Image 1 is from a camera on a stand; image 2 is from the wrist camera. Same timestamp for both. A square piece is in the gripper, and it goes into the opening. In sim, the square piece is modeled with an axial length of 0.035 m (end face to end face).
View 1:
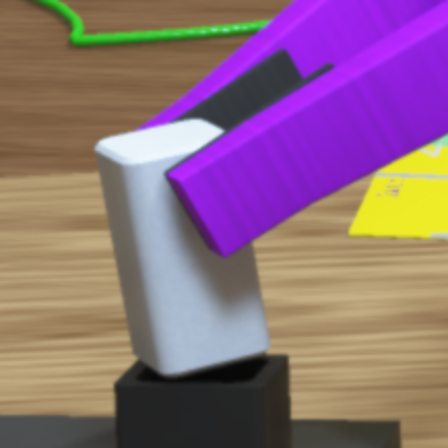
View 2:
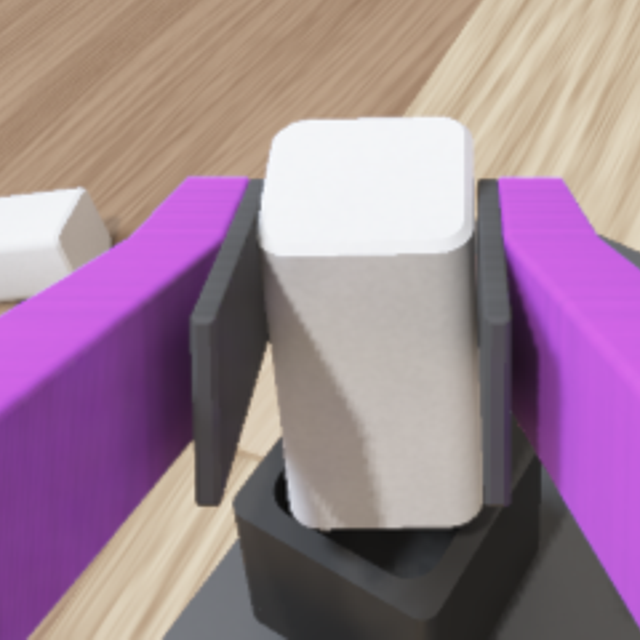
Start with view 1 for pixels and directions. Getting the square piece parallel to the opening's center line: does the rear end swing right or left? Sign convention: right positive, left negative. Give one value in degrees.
7
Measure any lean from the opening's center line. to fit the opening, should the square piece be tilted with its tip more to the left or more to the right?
left
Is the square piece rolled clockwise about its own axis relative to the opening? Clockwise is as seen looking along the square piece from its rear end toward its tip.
no
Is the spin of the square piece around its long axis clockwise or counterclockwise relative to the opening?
counterclockwise
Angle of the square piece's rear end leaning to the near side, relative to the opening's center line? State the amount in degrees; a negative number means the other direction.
4
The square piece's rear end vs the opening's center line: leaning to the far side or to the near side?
near side
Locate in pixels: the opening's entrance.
(202, 369)
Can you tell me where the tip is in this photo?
(202, 354)
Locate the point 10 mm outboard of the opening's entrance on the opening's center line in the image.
(200, 307)
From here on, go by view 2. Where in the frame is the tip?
(389, 454)
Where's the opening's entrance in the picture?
(390, 468)
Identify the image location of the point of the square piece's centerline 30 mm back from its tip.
(371, 220)
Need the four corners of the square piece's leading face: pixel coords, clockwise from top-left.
(313, 391), (473, 388), (475, 524), (297, 527)
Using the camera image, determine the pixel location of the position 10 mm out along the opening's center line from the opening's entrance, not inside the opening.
(386, 408)
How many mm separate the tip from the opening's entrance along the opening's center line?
2.4 mm
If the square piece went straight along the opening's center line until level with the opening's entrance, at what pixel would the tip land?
(390, 468)
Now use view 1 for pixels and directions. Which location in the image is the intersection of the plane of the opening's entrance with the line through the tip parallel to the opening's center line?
(202, 369)
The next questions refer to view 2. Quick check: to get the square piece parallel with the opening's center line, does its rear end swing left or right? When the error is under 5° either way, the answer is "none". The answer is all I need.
none
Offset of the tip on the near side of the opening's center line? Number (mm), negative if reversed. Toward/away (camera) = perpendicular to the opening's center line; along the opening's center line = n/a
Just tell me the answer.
0.0
